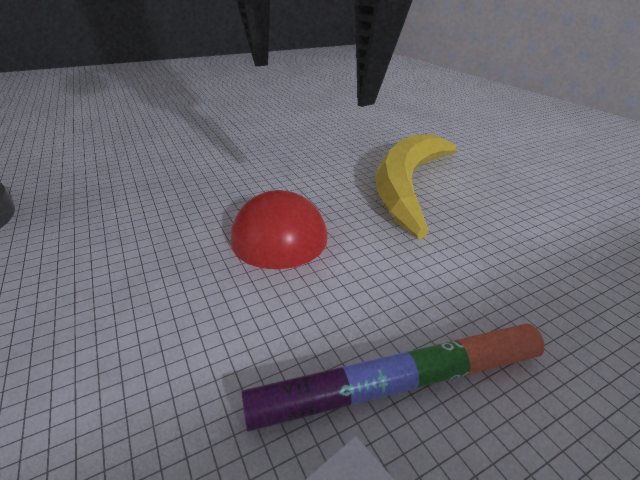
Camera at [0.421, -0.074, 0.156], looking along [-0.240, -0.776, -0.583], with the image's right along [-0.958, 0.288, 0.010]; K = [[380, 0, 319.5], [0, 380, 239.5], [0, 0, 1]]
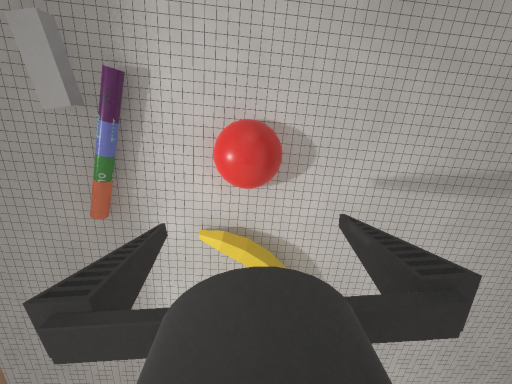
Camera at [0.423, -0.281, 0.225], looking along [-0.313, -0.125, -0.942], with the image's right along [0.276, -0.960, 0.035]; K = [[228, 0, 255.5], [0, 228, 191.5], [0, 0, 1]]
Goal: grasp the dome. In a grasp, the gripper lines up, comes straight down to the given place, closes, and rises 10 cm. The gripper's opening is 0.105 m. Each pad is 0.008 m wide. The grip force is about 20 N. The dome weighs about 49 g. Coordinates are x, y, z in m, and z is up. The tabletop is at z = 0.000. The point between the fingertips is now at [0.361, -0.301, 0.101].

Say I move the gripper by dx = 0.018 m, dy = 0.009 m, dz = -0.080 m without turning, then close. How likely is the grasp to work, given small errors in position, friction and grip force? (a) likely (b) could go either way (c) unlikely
c

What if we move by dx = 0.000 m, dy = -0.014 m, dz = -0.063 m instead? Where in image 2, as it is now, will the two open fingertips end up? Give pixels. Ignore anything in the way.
[206, 197] and [326, 191]

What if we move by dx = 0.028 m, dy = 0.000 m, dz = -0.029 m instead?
[186, 173] and [339, 166]

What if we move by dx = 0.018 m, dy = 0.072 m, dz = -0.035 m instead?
[81, 157] and [234, 149]

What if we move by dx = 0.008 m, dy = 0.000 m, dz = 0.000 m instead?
[168, 218] and [344, 208]
